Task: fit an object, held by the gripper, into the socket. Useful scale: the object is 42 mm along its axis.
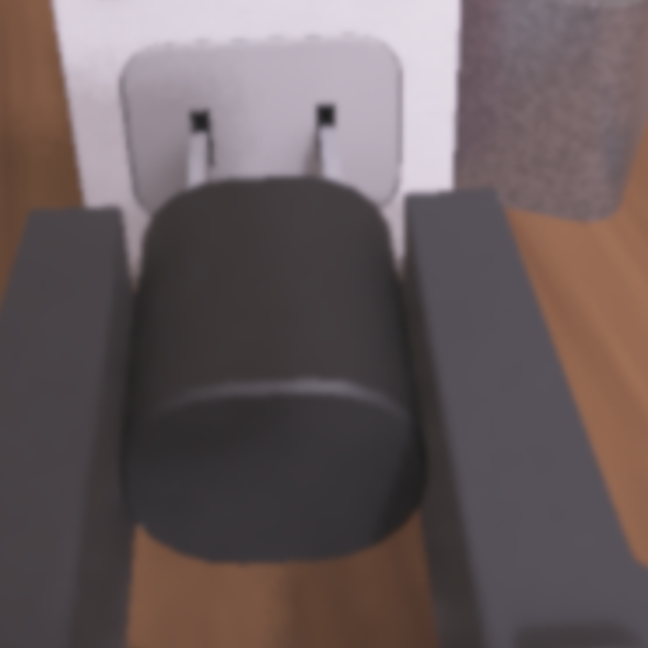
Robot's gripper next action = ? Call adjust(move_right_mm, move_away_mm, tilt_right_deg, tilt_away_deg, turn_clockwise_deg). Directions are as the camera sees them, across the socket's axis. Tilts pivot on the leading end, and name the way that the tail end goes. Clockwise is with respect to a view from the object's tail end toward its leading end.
adjust(0.0, 0.0, 0, 0, 0)
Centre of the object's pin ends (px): (264, 154)
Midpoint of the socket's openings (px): (264, 135)
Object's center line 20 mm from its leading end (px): (268, 285)

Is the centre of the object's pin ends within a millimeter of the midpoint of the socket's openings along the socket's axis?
No
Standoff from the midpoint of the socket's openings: 0.0036 m
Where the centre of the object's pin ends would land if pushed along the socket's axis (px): (264, 135)
